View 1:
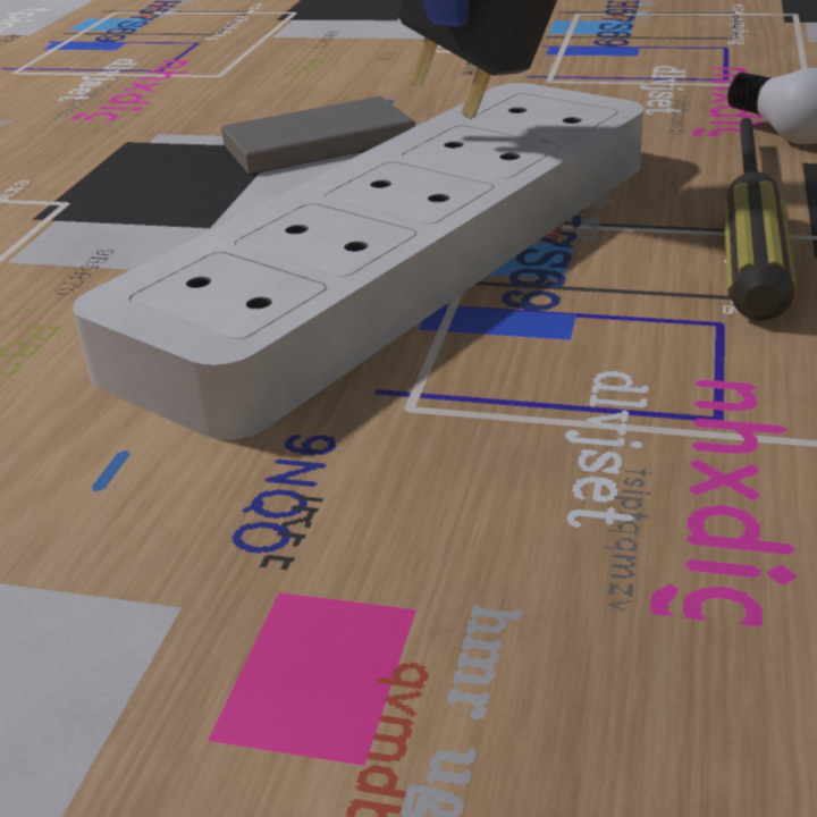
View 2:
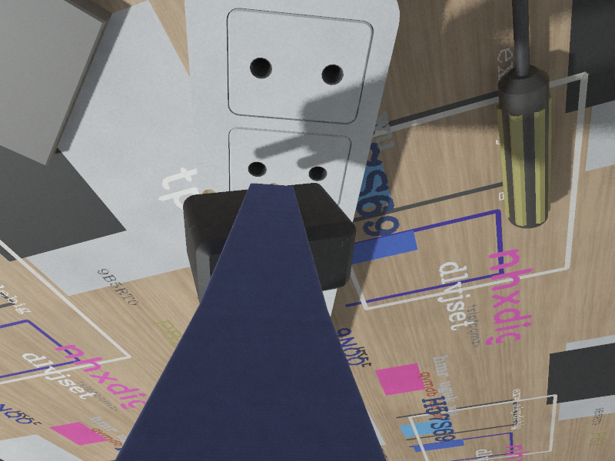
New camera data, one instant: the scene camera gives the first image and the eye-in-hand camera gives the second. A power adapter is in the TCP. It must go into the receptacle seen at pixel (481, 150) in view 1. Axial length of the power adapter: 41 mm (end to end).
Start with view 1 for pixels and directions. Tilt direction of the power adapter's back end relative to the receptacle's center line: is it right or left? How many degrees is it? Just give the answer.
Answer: right, 22.2°
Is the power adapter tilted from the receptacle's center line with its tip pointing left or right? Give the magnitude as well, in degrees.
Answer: left, 22.2°
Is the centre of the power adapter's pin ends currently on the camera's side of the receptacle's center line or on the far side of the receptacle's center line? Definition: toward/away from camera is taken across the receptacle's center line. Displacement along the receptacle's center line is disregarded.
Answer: far side
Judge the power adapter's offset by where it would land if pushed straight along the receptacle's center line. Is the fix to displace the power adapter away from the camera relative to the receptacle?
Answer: No
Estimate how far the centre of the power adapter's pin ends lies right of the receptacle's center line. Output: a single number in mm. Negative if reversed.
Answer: -11
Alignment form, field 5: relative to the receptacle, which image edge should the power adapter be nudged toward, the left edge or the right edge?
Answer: Right edge
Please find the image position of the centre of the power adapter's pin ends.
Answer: (441, 100)
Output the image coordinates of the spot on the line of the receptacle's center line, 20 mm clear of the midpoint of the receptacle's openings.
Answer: (479, 79)
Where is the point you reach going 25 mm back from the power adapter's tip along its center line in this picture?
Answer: (473, 13)
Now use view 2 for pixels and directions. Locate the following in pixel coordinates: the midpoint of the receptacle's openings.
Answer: (287, 171)
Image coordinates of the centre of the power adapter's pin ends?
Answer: (241, 192)
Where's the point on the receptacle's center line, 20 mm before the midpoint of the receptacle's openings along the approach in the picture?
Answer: (286, 214)
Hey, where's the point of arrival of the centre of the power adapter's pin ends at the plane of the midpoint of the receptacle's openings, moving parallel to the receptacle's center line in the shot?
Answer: (244, 167)
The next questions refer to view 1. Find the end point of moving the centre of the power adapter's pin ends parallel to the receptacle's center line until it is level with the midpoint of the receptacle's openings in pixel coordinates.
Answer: (443, 141)
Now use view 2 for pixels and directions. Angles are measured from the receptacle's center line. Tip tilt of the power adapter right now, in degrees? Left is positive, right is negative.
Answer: +17.4°
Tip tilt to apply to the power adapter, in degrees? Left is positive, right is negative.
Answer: -17.4°
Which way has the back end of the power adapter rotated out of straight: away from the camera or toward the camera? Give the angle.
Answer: Toward the camera, 14.1°
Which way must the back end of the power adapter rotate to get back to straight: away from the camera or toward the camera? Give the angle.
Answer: Away from the camera, 14.1°
